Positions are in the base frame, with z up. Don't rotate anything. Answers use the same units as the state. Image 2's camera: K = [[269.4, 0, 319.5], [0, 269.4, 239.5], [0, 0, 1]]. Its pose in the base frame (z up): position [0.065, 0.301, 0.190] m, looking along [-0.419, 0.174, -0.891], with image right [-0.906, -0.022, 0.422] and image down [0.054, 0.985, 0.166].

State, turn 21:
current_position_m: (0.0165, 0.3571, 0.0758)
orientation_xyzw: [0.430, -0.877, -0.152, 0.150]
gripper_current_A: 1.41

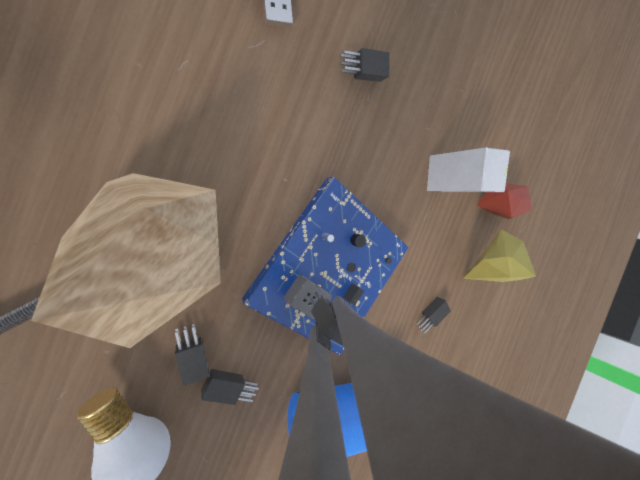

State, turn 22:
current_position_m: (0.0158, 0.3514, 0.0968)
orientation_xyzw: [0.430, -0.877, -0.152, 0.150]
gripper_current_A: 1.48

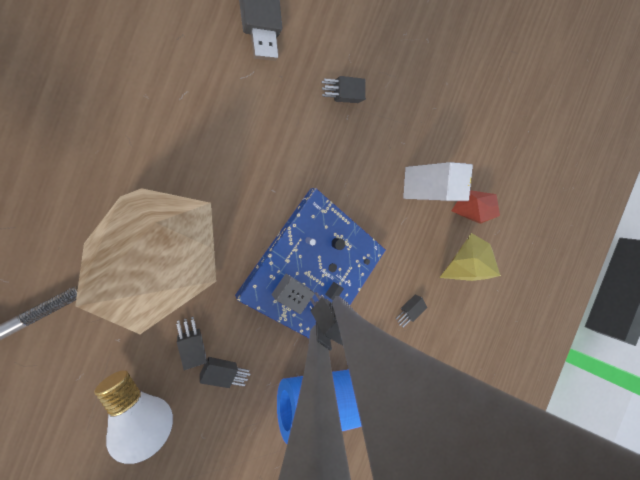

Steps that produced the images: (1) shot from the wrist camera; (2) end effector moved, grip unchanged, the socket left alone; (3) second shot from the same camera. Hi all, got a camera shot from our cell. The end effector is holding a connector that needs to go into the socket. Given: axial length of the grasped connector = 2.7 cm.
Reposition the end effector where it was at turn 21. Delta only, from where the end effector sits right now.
(0.0007, 0.0057, -0.0210)
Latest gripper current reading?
1.48 A
